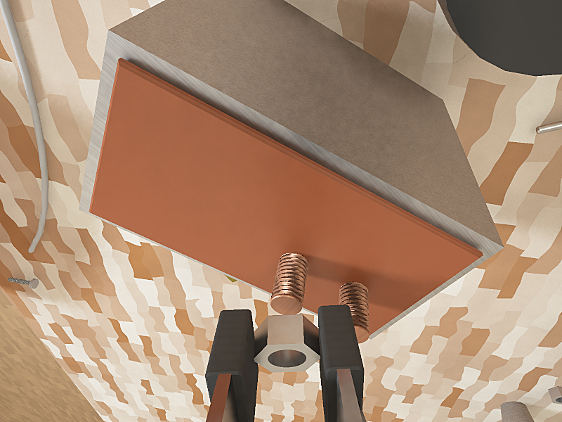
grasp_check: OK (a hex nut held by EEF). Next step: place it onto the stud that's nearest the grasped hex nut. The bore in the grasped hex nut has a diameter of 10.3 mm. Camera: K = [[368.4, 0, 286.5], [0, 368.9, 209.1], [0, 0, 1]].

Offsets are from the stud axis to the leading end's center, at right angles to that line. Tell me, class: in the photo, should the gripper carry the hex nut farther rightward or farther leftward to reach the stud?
It should carry it farther leftward.
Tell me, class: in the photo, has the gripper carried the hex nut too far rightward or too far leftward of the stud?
It has carried it too far rightward.
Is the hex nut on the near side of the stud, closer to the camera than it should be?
No
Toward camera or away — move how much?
1.5 mm toward the camera.
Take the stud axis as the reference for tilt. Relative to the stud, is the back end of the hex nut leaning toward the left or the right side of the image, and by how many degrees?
Toward the right side, 10 degrees
